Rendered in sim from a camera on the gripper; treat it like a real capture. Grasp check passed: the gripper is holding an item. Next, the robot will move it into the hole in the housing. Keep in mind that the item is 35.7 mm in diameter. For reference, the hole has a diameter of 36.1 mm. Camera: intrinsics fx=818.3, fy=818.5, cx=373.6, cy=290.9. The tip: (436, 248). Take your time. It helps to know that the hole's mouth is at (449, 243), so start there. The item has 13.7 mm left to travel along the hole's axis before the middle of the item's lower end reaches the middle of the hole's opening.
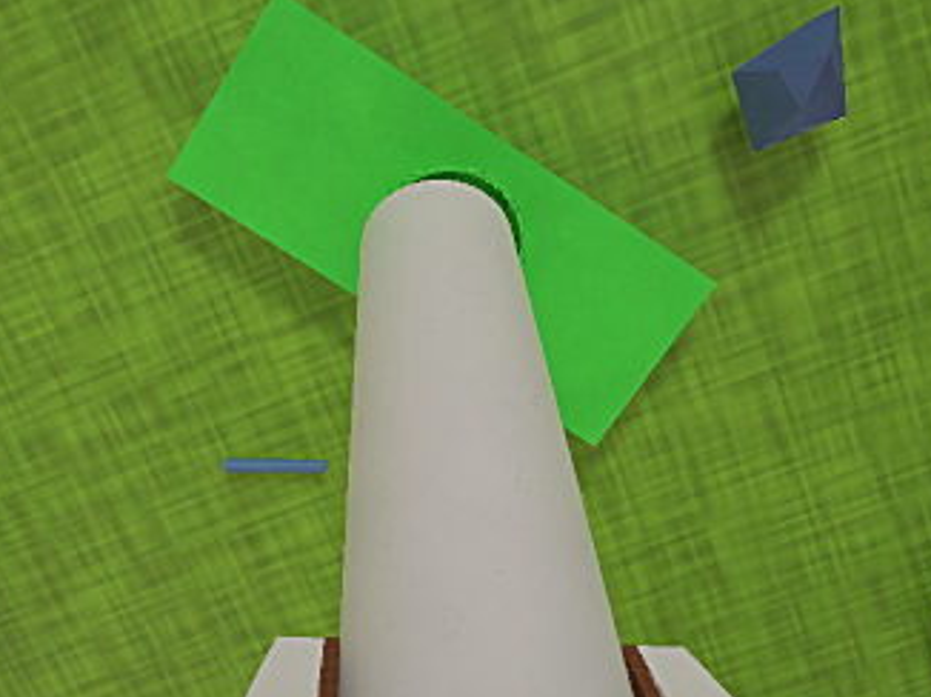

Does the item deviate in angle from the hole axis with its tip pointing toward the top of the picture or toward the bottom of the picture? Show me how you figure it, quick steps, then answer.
Tip at (436, 248)
50 mm back along its center line: (450, 385)
If it were straight, that would be at (455, 292)
The difference has a component of 98.3 px toward the bottom of the picture
At about 5.37 px/mm, that's 98.3 / 5.37 = 18.3 mm
Its rear end leans asin(18.3 / 50) = 21° that way, so its tip points toward the top of the picture
Final answer: Up
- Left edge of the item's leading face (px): (360, 248)
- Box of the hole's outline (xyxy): [378, 171, 520, 312]
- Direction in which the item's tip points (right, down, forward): [0.01, -0.55, 0.84]
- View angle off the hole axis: 10°
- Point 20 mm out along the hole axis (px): (456, 256)
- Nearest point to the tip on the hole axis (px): (454, 252)
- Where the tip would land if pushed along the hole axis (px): (432, 240)
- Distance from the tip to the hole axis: 4.3 mm
